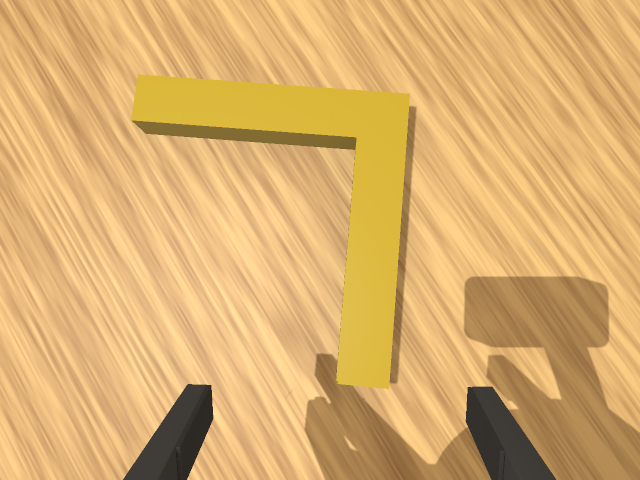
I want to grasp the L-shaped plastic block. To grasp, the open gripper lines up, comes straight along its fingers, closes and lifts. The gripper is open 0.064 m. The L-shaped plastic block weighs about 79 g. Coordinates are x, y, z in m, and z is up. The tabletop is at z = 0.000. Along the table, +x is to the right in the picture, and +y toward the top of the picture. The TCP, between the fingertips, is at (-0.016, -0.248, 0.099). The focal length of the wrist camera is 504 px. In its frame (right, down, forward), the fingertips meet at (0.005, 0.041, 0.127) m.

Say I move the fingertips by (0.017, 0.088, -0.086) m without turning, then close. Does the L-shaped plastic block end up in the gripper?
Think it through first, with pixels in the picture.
Open fingertips: (303, 163) and (448, 162)
Their height above the table: 0.013 m
Way in: clear.
The fingers overlap it by 0.007 m from their tips.
Width at the pads: 0.022 m
Once gripped, the pads press on it about 5° from head-on.
Weight: about 79 g
Center of mass: (316, 180)
The pads can hold that.
Answer: Yes.

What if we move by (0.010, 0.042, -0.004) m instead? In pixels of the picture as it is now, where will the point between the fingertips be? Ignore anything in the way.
(374, 241)

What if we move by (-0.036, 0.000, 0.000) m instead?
(196, 401)
